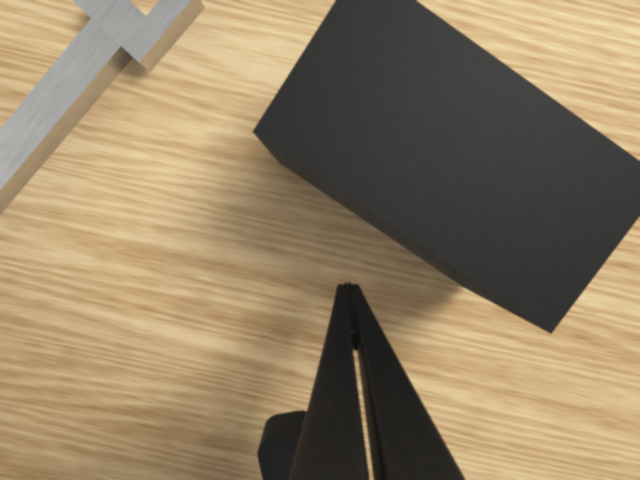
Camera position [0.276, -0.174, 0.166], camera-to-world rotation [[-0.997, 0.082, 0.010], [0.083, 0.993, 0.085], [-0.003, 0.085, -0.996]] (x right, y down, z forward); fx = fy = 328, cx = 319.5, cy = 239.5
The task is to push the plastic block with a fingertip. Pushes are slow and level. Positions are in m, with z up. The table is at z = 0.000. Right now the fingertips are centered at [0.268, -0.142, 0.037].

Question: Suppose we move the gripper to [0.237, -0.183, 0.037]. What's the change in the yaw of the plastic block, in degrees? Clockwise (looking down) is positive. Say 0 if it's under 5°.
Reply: 0

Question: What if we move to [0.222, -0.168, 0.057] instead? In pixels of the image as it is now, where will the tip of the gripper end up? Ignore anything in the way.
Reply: [488, 217]
